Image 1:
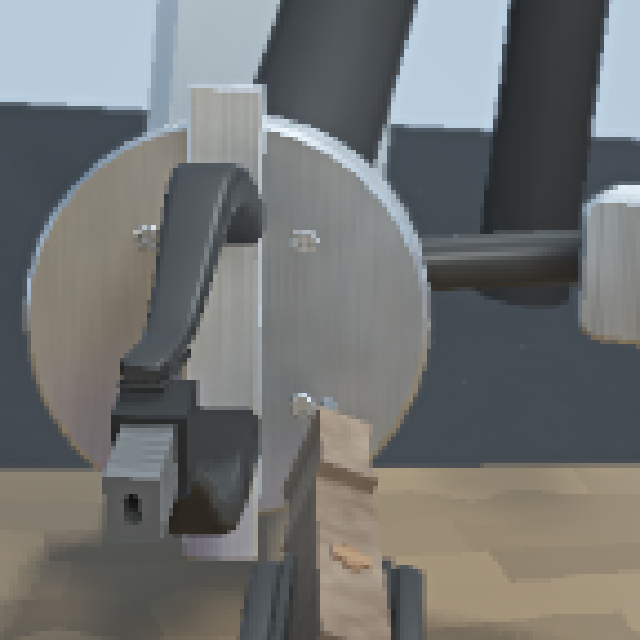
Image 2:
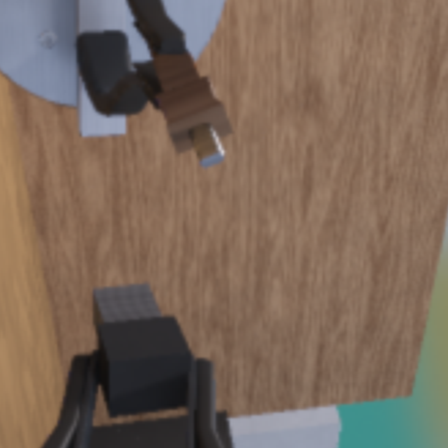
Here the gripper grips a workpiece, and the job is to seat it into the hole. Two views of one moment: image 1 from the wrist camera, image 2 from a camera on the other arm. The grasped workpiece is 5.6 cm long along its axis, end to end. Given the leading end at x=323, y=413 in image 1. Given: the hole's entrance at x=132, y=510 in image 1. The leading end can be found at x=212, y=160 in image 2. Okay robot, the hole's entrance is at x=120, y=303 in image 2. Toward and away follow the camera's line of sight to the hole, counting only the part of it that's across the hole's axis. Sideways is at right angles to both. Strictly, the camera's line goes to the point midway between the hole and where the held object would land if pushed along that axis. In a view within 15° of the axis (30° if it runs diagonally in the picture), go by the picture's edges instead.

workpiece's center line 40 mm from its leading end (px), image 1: x=334, y=583
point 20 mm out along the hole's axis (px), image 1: x=101, y=604
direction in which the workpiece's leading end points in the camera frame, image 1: [-0.05, -0.27, 0.96]
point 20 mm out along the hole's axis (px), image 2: x=101, y=250
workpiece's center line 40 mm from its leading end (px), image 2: x=176, y=72
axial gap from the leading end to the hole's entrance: 3.0 mm
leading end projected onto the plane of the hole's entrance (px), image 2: x=217, y=167
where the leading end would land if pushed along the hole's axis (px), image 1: x=325, y=401
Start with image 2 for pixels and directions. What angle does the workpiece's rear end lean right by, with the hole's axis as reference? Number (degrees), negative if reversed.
7
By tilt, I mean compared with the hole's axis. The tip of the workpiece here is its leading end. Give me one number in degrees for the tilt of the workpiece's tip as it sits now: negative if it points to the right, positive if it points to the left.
+7°
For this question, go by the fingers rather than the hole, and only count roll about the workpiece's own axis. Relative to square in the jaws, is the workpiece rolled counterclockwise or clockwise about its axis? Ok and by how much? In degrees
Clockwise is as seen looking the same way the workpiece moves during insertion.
Can't tell exactly from this view: probably between 45° clockwise and 15° clockwise. A closer look or another angle would help.
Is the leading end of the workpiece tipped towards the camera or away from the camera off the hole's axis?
away
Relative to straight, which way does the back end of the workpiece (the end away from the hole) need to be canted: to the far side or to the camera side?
Far side
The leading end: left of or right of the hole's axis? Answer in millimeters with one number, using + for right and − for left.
26.0
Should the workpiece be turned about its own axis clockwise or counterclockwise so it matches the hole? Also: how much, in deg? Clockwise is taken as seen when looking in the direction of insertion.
Unclear from this view: probably between 1° counterclockwise and 31° counterclockwise. A closer look or another angle would help.
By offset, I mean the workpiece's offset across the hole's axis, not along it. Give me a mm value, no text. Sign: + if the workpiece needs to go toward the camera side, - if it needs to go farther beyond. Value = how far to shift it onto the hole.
-15.5
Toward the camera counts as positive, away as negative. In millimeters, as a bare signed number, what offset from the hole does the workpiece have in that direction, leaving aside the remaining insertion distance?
15.5
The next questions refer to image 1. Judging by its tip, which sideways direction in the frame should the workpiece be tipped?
Right
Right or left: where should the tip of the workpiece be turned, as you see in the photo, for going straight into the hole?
right
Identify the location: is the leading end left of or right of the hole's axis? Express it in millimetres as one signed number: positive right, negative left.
20.7
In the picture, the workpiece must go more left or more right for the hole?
More left
